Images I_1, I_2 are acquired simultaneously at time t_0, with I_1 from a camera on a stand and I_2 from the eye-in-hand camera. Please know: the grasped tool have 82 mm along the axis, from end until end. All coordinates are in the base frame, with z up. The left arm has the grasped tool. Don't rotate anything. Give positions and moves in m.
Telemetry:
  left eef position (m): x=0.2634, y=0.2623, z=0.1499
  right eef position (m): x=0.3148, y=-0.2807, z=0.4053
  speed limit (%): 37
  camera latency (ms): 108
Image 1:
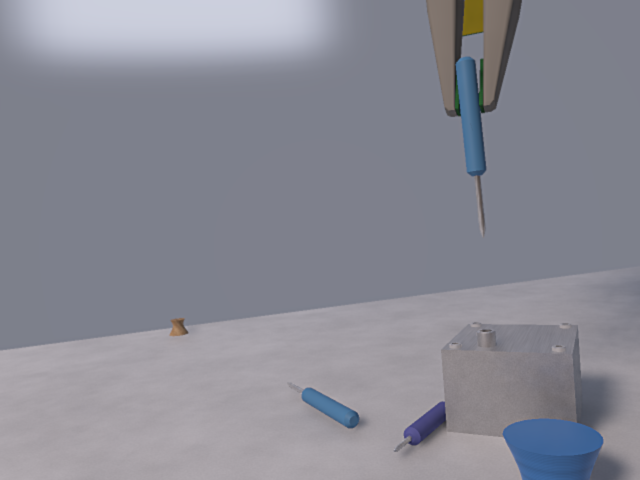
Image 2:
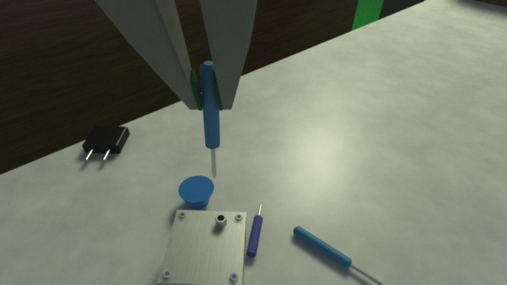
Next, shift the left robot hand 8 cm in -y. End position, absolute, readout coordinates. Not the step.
x=0.2634, y=0.1823, z=0.1499

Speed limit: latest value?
37%
